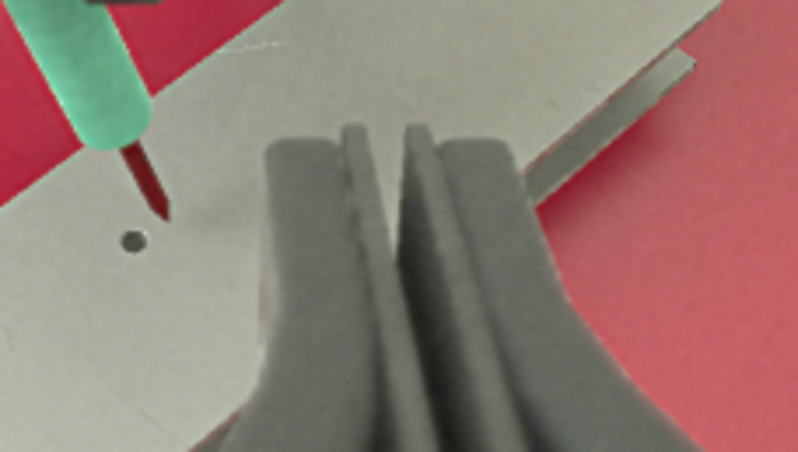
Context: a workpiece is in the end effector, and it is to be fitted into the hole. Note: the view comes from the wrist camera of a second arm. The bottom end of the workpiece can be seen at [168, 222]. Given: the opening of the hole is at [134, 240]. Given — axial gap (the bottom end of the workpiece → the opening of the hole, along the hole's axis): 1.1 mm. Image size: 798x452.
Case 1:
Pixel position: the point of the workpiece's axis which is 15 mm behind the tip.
[116, 121]
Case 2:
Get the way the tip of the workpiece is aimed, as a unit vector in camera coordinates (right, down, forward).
[0.28, 0.53, 0.80]
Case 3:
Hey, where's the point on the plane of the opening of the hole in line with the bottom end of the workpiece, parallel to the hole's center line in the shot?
[168, 229]
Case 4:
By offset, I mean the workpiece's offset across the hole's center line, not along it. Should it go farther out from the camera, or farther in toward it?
Farther in toward the camera, 1 mm.
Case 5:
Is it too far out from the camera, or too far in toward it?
Too far out from the camera, 1 mm.
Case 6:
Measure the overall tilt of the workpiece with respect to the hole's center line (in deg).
16
